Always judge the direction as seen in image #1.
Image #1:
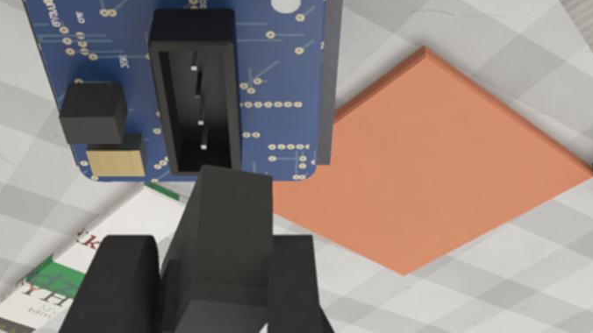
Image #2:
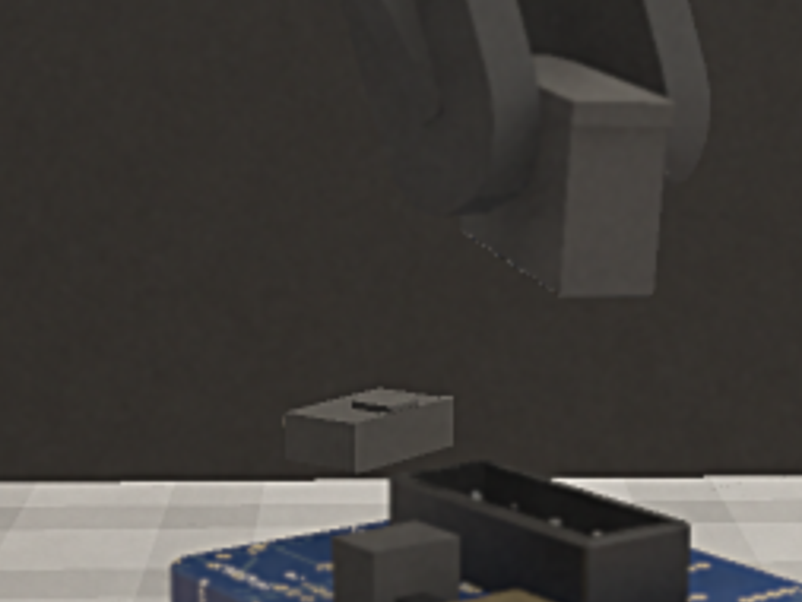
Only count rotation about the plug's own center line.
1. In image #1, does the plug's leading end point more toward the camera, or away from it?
Away

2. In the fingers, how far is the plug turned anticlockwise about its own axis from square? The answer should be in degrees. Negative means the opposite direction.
-17
